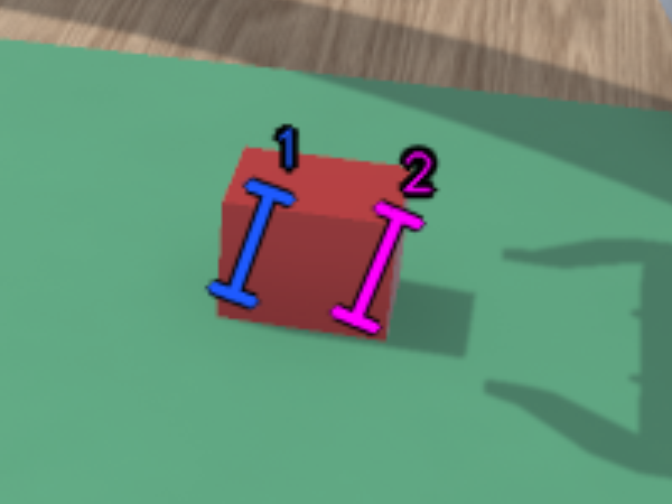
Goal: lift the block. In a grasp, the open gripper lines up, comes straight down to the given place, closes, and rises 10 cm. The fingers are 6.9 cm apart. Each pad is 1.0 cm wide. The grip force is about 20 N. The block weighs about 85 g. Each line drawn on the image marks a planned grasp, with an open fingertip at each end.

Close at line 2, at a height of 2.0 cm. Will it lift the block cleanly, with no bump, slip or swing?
Yes
